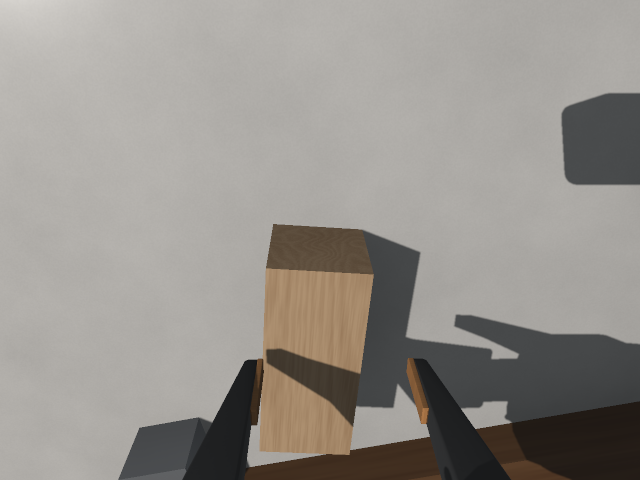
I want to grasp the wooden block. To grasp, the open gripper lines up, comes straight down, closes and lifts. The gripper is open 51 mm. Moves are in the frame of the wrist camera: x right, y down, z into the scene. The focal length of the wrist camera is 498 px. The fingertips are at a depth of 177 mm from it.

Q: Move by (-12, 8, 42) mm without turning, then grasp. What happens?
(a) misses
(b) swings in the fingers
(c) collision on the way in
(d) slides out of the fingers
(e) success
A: e
